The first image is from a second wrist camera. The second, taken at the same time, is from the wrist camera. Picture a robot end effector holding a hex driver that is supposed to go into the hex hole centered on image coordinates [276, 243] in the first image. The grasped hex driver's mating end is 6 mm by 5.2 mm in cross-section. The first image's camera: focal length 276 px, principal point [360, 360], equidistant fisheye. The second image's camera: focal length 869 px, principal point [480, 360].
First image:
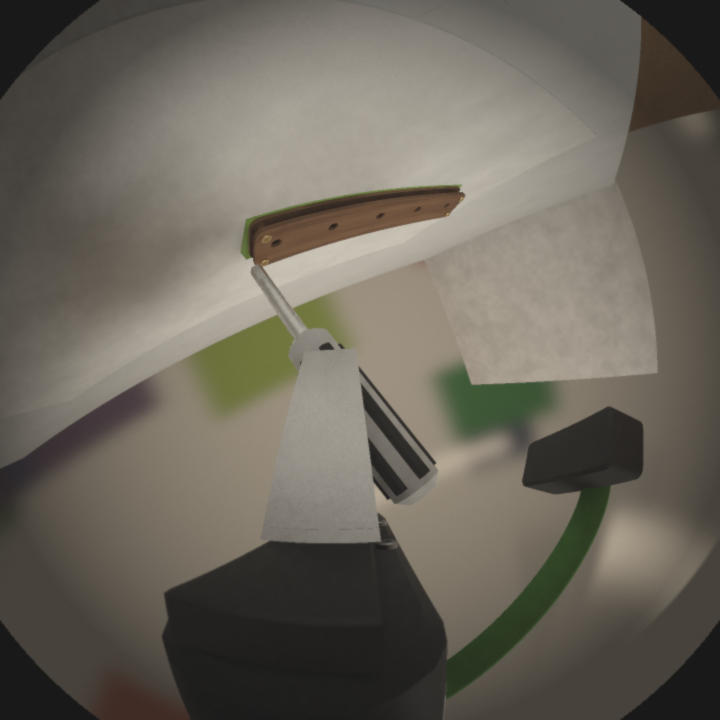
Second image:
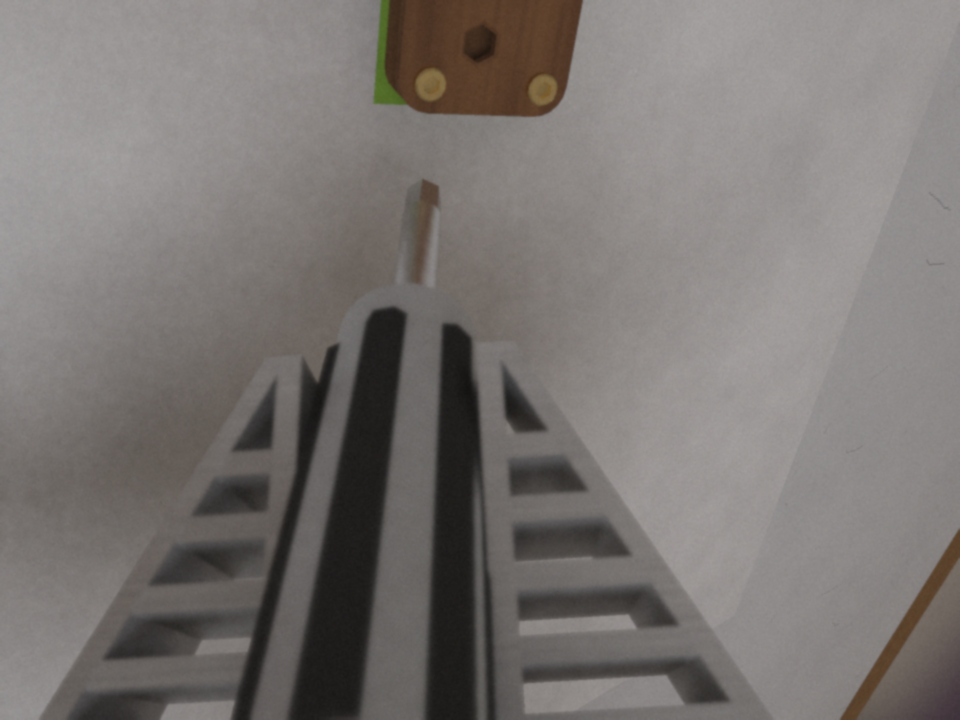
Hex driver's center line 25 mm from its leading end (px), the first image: [279, 303]
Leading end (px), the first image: [255, 269]
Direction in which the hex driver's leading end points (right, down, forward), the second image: [-0.01, -0.53, 0.85]
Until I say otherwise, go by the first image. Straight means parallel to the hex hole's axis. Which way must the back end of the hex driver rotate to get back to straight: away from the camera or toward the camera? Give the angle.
Away from the camera, 19°
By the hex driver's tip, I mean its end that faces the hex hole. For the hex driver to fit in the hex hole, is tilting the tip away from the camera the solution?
No
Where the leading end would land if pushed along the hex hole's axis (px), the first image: [240, 238]
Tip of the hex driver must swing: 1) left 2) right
2
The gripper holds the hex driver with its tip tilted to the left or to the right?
The tip is tilted to the left.
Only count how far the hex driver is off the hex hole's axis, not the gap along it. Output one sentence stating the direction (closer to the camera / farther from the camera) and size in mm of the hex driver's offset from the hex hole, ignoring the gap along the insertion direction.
The hex driver is 20 mm closer to the camera.
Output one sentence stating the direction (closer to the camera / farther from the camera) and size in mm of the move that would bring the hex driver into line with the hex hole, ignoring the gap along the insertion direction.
Move it 20 mm farther from the camera.
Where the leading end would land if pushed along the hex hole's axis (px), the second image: [393, 154]
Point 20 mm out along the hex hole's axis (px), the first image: [292, 272]
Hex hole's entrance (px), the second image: [481, 45]
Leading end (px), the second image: [424, 195]
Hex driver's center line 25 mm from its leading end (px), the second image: [417, 260]
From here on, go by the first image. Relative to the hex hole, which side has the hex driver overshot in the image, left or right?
Left
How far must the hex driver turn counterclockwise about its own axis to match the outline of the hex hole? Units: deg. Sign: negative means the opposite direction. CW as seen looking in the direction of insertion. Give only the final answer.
-12
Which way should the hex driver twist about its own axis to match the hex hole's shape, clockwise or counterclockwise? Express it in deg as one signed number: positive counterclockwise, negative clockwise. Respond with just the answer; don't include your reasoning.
-12
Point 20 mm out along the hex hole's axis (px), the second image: [525, 77]
